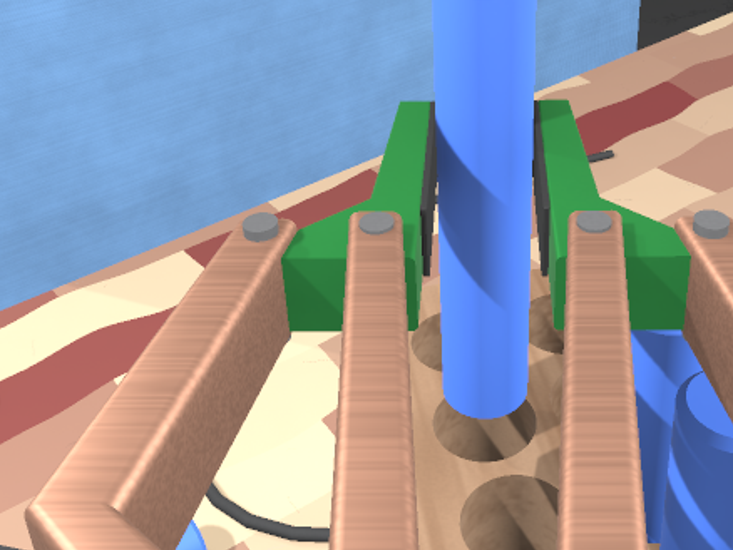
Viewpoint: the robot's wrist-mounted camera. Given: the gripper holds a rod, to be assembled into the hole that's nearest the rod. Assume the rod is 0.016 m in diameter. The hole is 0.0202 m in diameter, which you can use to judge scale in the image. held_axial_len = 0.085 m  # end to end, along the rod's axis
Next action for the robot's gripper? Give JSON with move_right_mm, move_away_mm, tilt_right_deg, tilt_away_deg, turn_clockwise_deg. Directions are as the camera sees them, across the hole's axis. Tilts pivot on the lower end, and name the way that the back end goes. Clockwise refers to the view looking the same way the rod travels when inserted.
{"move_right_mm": -0.1, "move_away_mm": 0.3, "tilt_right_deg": 0, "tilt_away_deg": 0, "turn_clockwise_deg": 0}
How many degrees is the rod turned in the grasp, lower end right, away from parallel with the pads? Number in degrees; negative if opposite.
0
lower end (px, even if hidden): (485, 392)
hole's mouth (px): (484, 421)
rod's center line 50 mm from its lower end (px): (484, 167)
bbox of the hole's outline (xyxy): [432, 384, 536, 461]
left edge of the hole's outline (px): (432, 421)
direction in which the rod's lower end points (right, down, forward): [0.01, 0.90, 0.44]
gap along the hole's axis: 0.8 cm
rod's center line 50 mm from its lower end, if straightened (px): (483, 167)
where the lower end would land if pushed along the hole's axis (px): (485, 422)
